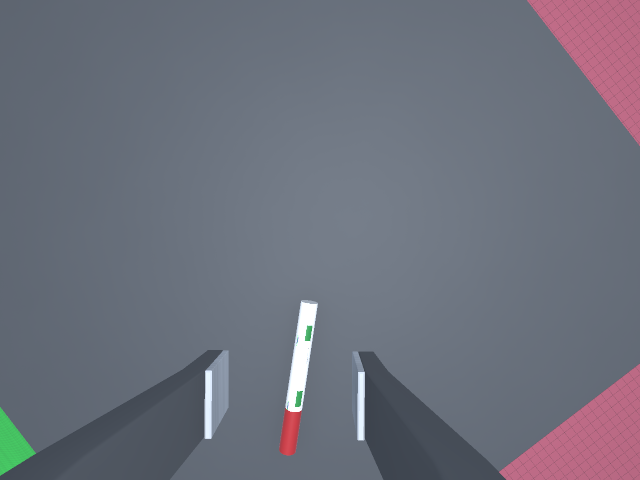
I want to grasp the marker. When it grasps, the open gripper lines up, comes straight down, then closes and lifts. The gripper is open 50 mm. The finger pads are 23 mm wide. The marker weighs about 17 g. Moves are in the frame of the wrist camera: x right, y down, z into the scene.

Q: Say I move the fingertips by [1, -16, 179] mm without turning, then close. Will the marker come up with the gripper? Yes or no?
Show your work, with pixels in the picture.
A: Open fingertips: [282, 282] and [335, 282]
Their height above the table: 5 mm
Way in: clear.
Between the pads: nothing. They close 5 mm to the side of it.
Answer: No
